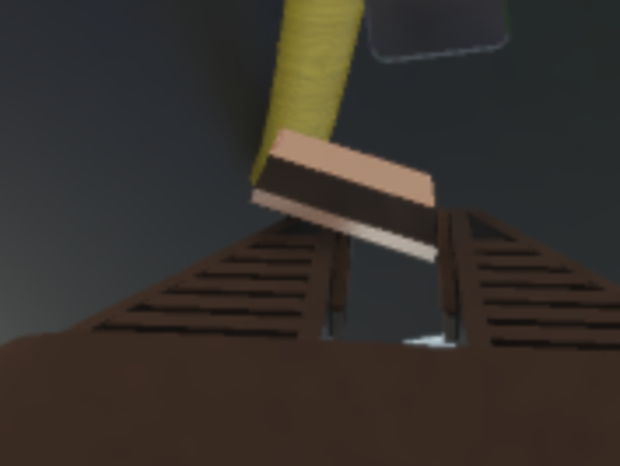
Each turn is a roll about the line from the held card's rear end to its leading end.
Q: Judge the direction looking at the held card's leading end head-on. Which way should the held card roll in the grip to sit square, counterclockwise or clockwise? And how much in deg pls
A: clockwise, 17.5°
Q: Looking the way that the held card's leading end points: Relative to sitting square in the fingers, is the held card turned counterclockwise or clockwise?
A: clockwise
